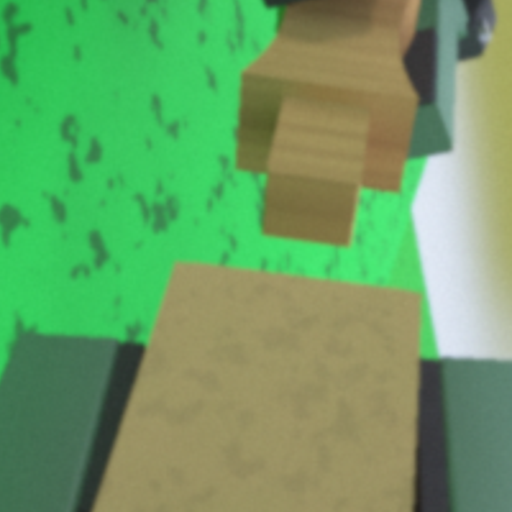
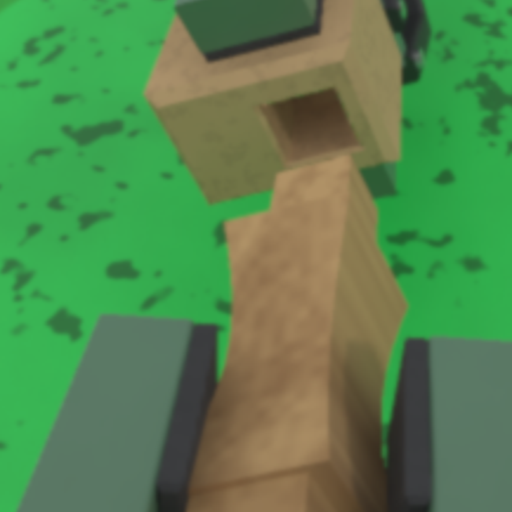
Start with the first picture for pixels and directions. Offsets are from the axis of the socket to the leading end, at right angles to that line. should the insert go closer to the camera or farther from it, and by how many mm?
farther from the camera, 4 mm
